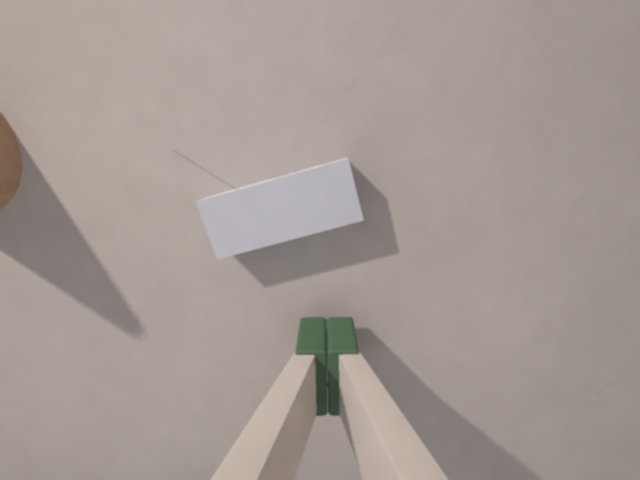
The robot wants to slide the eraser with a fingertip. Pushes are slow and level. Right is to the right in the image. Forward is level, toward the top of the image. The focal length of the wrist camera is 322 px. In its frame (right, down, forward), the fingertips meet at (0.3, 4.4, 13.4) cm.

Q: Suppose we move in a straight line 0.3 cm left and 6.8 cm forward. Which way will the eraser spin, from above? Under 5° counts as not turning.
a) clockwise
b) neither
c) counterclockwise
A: c

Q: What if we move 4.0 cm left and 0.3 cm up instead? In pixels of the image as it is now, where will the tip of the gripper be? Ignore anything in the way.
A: (230, 348)

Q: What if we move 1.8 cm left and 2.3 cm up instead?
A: (276, 383)

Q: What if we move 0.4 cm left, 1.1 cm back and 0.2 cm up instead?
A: (317, 369)
